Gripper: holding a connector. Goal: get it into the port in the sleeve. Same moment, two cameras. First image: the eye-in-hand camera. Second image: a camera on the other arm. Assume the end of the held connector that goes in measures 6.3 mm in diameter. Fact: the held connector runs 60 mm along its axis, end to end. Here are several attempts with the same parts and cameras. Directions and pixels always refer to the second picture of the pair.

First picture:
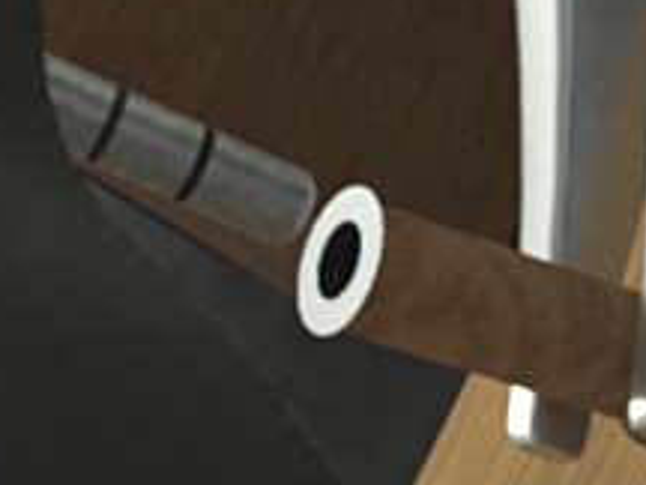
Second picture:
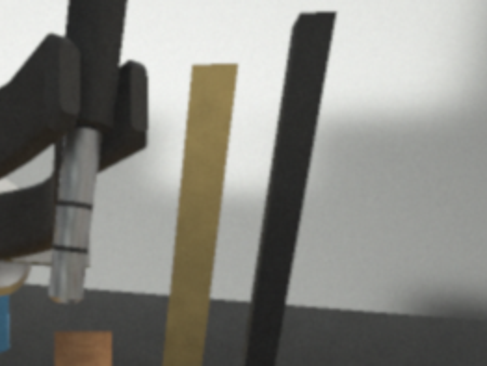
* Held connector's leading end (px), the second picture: [64, 301]
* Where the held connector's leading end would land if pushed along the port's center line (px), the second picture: [64, 331]

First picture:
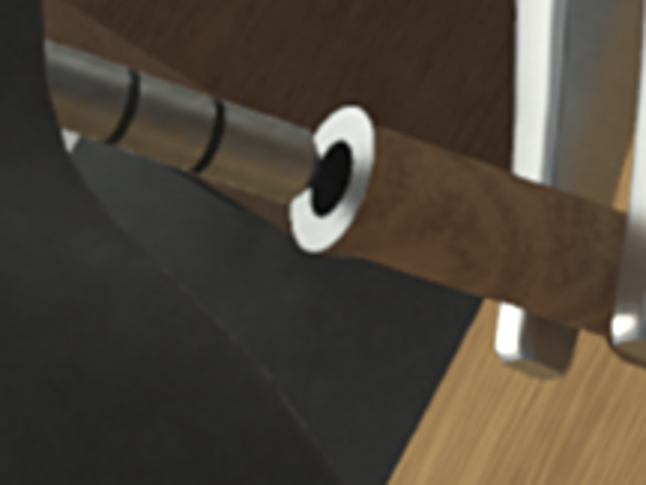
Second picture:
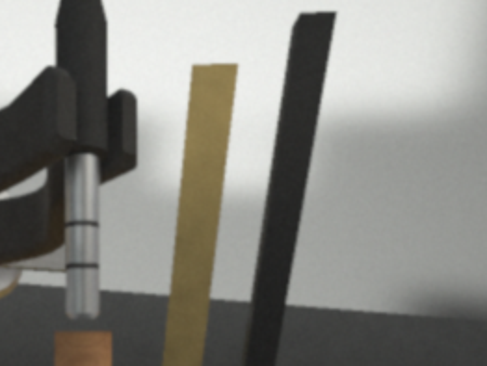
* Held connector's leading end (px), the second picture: [82, 318]
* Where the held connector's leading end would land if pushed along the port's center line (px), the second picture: [82, 331]

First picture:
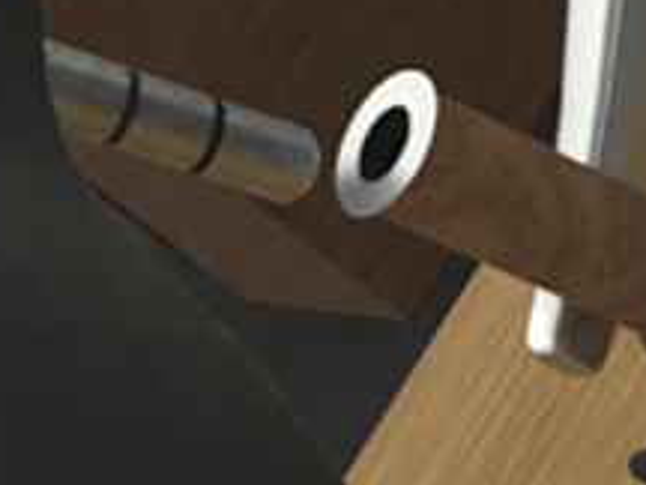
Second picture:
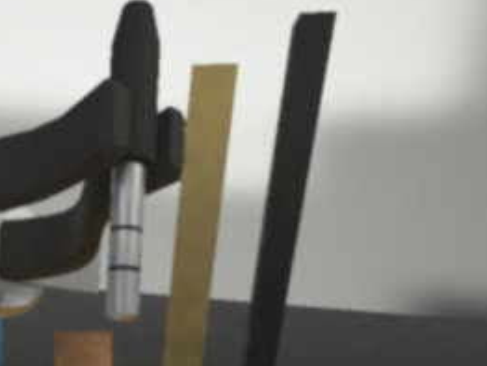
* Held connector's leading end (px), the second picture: [121, 320]
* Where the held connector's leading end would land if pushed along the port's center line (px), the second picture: [121, 331]

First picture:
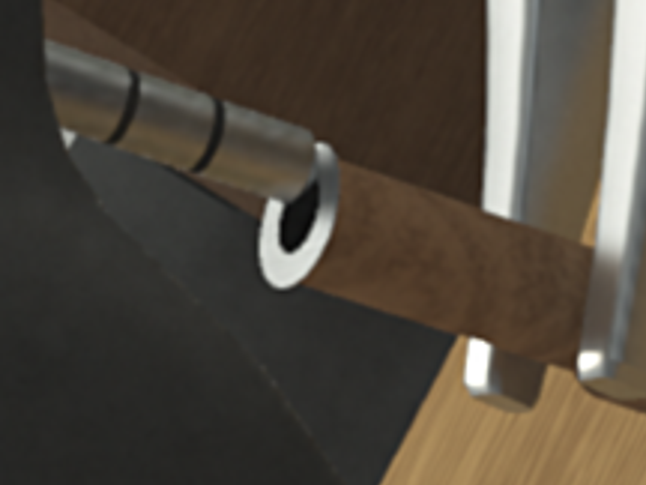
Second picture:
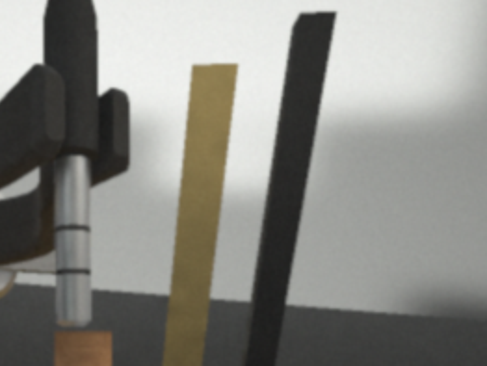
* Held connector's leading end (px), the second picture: [73, 326]
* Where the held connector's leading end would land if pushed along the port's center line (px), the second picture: [74, 331]
